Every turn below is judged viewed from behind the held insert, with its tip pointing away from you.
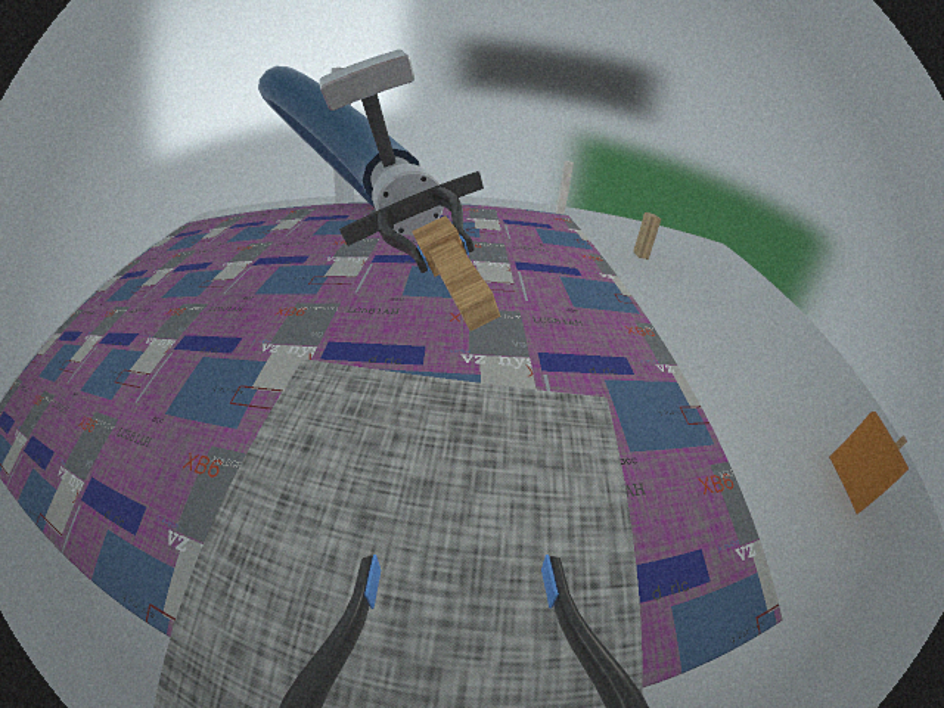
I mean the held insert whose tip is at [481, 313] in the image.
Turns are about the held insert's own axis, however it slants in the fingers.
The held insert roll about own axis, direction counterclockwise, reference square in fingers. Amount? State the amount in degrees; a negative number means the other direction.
-4
